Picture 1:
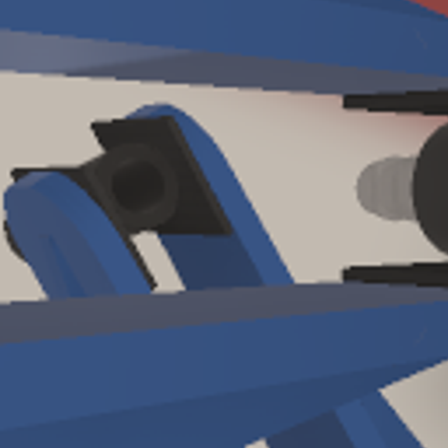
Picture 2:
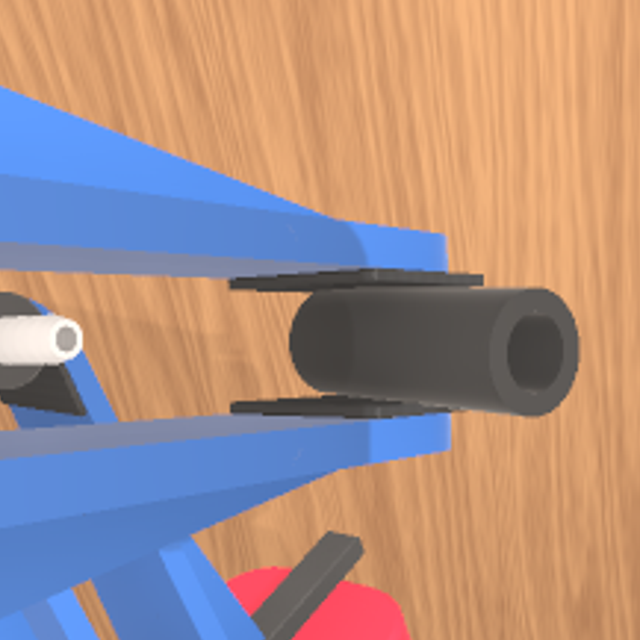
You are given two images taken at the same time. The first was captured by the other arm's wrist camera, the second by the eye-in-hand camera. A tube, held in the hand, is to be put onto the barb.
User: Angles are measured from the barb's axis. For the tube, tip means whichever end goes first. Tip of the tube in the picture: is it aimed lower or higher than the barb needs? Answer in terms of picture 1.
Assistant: higher

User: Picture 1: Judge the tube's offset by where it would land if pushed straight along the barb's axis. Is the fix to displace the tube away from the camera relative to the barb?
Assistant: Yes

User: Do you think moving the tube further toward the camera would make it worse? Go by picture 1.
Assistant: Yes

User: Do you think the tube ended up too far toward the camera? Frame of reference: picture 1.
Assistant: Yes
